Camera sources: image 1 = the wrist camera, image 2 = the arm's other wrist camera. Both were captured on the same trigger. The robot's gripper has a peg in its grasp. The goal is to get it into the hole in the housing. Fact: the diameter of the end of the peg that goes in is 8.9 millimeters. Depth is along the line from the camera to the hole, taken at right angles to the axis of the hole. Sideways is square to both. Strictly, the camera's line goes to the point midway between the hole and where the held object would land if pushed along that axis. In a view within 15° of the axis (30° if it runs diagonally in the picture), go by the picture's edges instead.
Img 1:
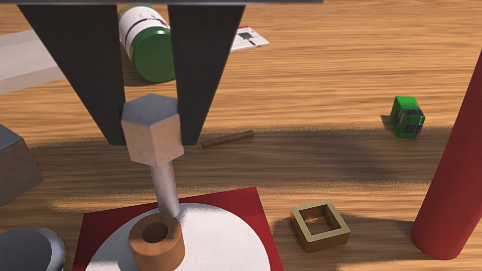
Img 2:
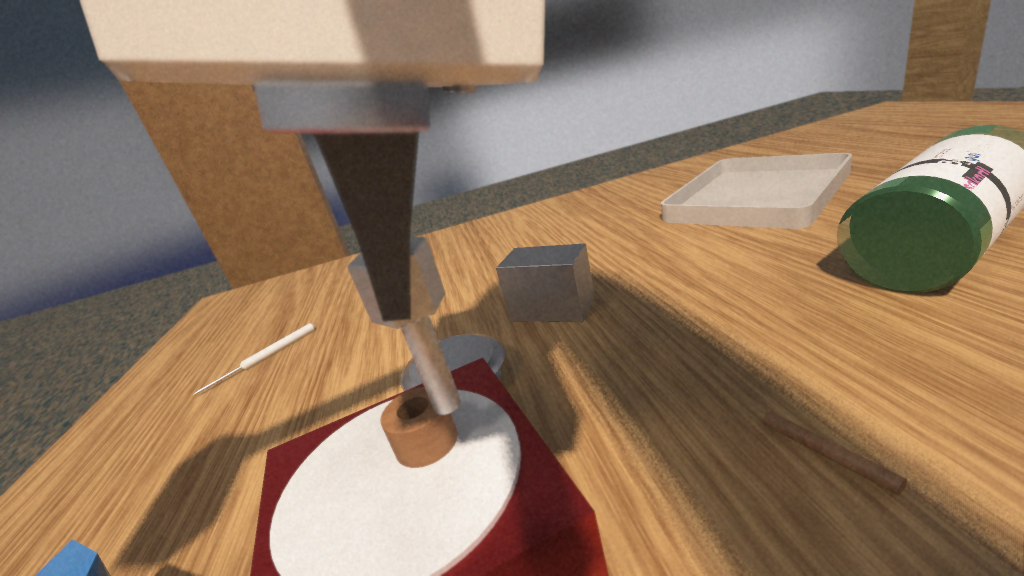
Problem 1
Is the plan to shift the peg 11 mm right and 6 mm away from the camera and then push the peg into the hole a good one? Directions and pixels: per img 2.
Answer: Not yet. That move goes the wrong way. Shift the peg 11 mm left and 6 mm away from the camera. Then slide it straight in.
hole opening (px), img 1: (155, 232)
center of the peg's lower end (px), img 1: (169, 210)
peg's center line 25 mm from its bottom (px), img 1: (162, 170)
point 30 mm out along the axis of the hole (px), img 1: (141, 181)
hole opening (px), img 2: (412, 407)
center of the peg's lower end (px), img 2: (447, 404)
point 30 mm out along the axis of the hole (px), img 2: (381, 330)
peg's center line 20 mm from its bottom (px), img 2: (427, 354)
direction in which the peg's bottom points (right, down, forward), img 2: [0.24, 0.87, 0.43]
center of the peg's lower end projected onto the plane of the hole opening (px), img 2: (447, 405)
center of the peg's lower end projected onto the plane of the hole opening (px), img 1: (169, 211)

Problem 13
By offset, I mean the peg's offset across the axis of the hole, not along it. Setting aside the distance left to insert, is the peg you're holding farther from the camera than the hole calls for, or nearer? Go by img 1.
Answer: Farther

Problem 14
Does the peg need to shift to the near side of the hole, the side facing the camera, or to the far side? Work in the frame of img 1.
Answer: near
